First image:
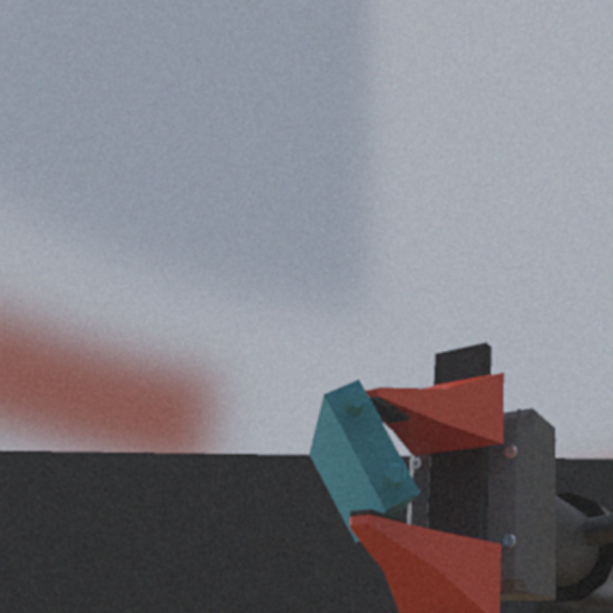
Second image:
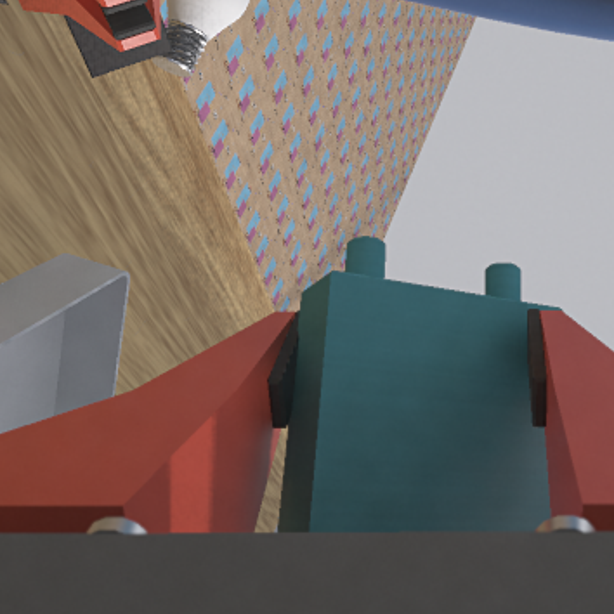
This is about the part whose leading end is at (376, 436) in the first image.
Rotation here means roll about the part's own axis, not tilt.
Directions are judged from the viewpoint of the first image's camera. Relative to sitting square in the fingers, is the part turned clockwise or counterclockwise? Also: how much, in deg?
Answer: Counterclockwise, 32°
